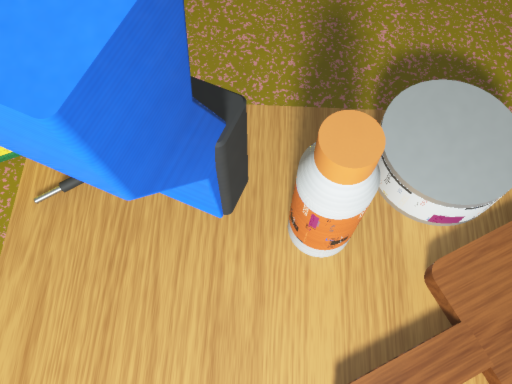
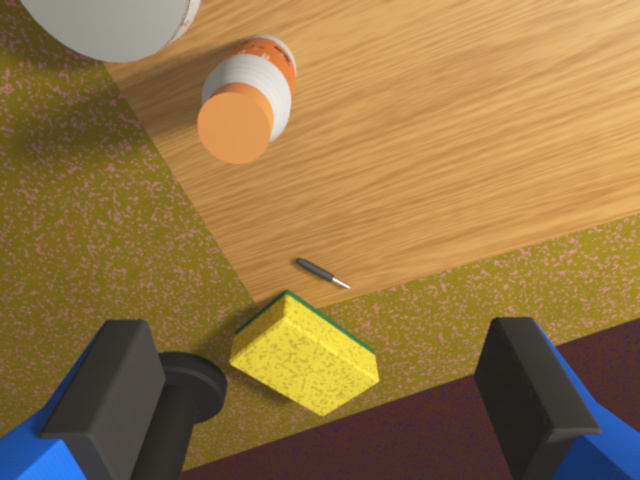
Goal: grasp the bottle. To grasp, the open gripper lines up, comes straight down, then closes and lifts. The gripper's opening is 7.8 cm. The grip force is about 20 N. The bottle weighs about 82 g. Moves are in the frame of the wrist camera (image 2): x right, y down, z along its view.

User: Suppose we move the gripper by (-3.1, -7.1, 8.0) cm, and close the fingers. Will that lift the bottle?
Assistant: Yes

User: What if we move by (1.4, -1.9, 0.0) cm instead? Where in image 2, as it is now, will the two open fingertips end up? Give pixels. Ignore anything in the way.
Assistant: (217, 272) and (539, 270)

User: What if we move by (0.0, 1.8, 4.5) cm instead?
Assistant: (208, 367) and (430, 366)
